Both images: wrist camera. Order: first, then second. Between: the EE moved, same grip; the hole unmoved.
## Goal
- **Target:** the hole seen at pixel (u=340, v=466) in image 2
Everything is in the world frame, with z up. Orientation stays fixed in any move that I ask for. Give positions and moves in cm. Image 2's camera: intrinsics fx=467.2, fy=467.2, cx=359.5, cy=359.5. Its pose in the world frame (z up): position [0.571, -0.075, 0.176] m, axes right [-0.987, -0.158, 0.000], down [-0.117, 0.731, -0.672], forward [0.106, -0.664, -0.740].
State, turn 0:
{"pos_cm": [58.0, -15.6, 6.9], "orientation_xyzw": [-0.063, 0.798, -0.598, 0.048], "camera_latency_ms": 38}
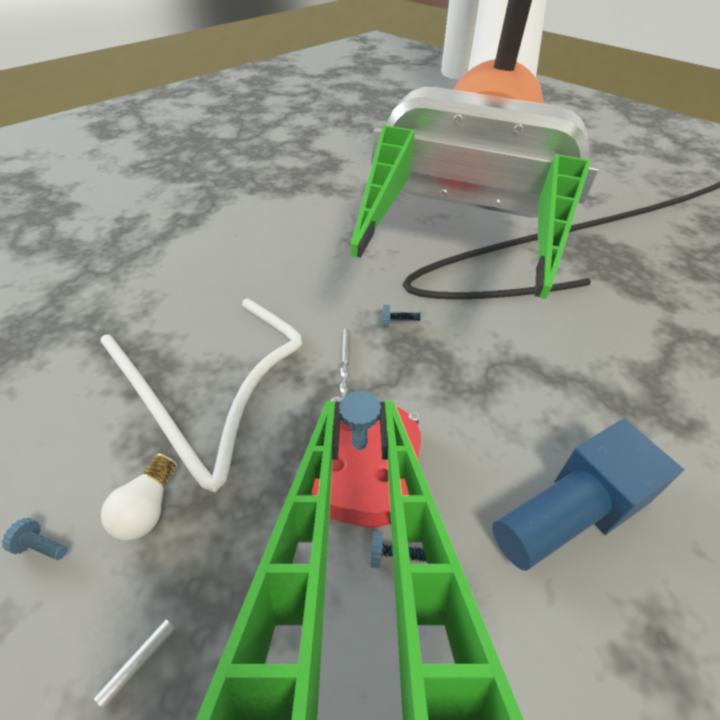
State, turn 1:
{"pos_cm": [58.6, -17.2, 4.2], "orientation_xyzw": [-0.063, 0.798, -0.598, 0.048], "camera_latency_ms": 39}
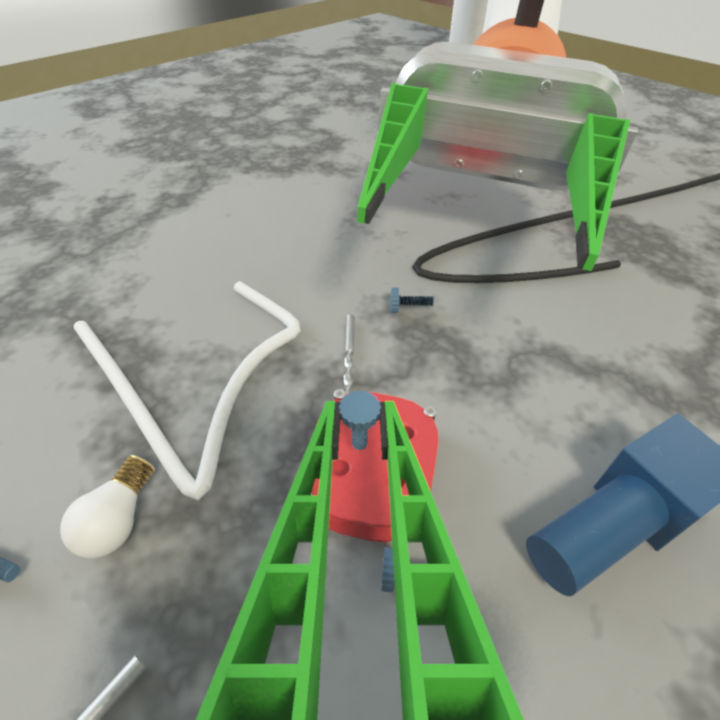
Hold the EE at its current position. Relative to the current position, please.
[0.0, 0.0, 0.0]

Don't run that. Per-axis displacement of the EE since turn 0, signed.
[0.6, -1.6, -2.7]
